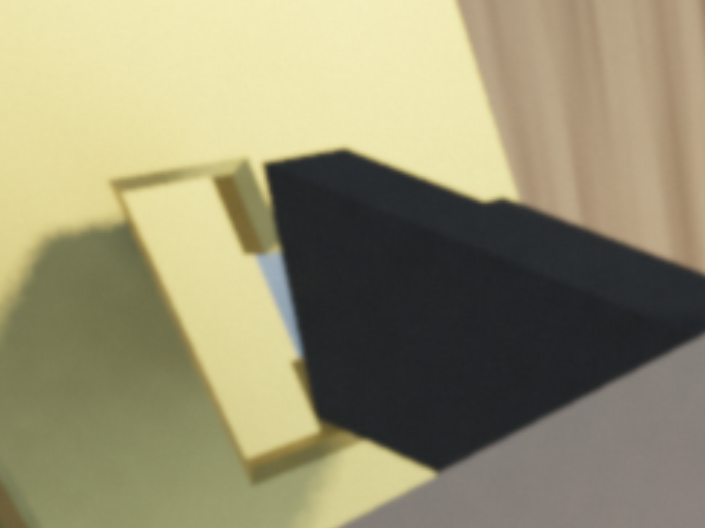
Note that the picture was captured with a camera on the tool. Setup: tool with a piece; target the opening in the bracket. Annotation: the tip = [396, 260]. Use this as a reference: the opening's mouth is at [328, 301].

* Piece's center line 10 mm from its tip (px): [517, 310]
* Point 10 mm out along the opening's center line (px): [429, 302]
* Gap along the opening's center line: 7 mm
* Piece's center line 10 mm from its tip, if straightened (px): [505, 259]
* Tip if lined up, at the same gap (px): [400, 301]
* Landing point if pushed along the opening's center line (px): [324, 261]
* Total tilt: 18°
